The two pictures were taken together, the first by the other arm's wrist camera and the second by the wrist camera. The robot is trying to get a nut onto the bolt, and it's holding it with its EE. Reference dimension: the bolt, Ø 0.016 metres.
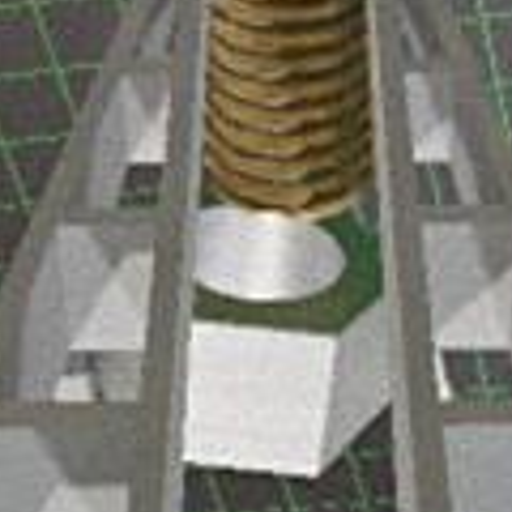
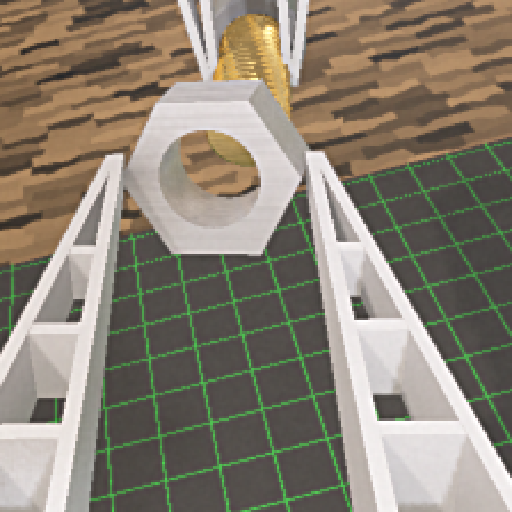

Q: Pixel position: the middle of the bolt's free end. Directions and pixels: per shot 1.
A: (289, 171)

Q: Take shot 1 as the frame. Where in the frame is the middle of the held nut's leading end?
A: (255, 250)

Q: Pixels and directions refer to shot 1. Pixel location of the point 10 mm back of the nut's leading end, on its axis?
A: (242, 346)

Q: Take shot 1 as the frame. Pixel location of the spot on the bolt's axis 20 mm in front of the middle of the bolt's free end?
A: (289, 346)

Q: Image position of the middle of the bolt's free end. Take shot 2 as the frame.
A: (246, 129)

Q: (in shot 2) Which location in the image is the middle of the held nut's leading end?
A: (226, 152)

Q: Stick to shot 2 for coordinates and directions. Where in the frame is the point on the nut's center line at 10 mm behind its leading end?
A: (213, 171)

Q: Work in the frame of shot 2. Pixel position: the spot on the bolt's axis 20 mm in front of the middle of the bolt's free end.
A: (241, 184)

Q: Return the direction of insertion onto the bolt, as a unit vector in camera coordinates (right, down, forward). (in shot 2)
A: [0.09, -0.41, 0.91]

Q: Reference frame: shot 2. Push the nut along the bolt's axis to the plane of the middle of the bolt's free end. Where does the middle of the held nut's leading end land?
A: (229, 130)

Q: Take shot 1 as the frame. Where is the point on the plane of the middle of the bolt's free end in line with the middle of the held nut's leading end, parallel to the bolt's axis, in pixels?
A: (254, 172)

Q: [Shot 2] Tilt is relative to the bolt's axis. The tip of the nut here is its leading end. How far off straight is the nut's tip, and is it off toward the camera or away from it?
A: 8°, away from the camera

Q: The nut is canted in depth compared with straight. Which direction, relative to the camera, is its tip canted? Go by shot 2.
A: Away from the camera

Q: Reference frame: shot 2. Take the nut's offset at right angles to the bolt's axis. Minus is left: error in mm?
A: -3.2 mm

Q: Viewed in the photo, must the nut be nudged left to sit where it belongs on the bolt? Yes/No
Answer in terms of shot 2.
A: No

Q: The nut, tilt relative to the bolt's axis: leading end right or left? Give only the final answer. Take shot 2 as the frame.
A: right

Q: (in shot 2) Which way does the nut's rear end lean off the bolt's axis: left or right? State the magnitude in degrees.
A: 9 deg left

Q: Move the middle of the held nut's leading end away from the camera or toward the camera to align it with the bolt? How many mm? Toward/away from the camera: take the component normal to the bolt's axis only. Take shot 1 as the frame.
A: 0.0 mm
